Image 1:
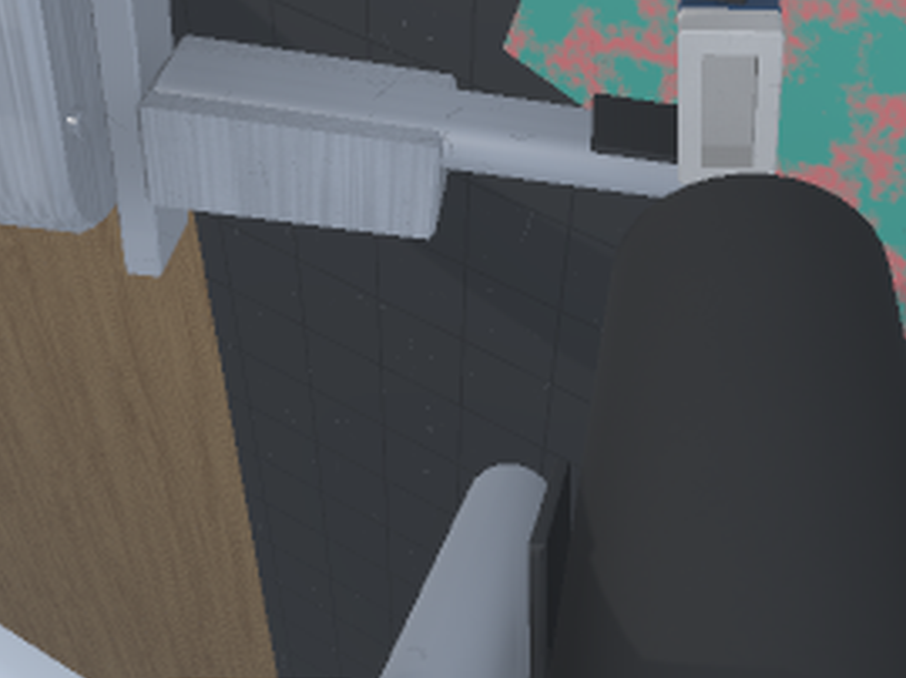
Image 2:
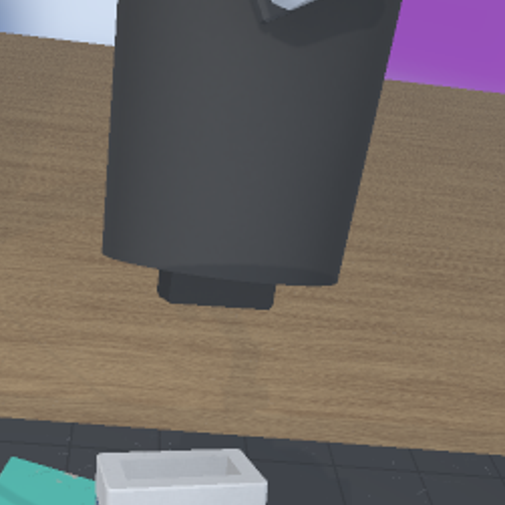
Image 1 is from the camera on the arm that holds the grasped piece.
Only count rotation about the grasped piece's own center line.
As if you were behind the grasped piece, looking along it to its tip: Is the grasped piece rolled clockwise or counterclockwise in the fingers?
Counterclockwise

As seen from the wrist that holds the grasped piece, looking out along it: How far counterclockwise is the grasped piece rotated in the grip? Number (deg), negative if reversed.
6
